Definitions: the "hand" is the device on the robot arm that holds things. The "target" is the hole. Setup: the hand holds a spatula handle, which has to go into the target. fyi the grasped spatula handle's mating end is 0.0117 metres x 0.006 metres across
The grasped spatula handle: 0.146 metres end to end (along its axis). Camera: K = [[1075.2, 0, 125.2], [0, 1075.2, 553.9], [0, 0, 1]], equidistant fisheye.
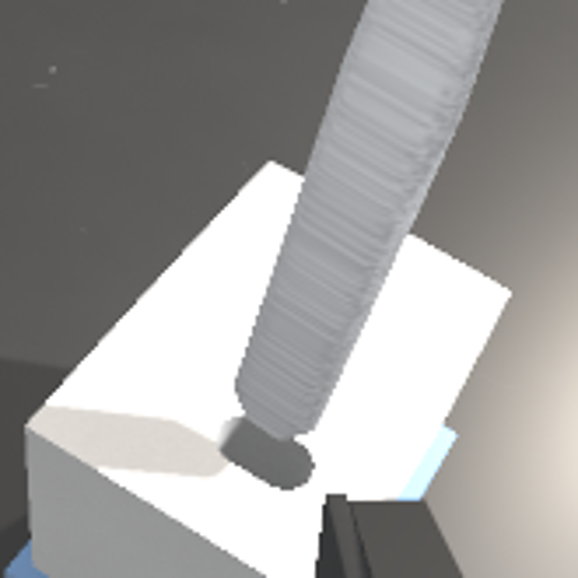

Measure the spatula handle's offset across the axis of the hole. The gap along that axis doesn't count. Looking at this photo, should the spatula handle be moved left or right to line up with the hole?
It should be moved right.
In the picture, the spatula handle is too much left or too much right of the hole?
Too much left
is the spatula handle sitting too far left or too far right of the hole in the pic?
too far left
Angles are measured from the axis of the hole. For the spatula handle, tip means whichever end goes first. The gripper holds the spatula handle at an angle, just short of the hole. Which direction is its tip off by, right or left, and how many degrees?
Left, 4 degrees
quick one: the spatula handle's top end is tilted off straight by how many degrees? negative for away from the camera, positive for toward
-2°
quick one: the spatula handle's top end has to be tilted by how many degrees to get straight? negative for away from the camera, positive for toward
+2°
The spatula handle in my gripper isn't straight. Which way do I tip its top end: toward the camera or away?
Toward the camera.
